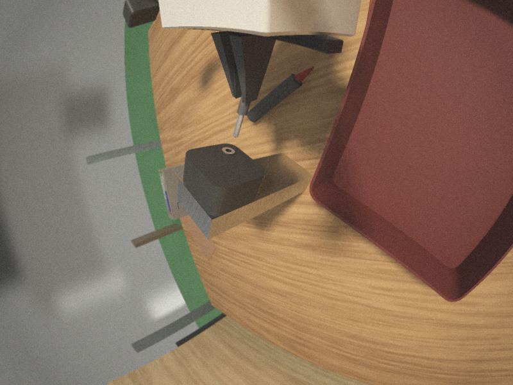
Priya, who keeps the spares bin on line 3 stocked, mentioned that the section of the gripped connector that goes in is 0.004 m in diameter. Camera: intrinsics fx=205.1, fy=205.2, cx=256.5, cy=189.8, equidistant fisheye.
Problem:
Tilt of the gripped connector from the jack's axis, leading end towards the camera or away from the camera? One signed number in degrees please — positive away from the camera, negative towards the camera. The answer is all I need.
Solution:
0
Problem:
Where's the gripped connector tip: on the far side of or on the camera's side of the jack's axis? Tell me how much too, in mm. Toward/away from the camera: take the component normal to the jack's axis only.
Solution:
Far side, 2.2 mm
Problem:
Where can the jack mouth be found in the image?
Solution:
(228, 150)
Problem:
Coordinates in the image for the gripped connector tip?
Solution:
(235, 136)
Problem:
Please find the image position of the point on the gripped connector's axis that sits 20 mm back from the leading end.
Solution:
(242, 110)
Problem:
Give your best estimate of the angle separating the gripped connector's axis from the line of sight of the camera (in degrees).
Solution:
66°
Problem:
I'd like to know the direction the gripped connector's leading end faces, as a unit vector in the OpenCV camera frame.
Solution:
[-0.29, 0.75, 0.59]
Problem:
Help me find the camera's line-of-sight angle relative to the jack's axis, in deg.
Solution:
62°
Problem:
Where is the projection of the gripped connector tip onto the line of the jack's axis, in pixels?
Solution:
(231, 137)
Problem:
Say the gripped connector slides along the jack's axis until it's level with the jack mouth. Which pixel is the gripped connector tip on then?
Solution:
(231, 149)
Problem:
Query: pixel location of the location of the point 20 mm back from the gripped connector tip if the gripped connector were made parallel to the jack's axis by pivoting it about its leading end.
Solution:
(242, 110)
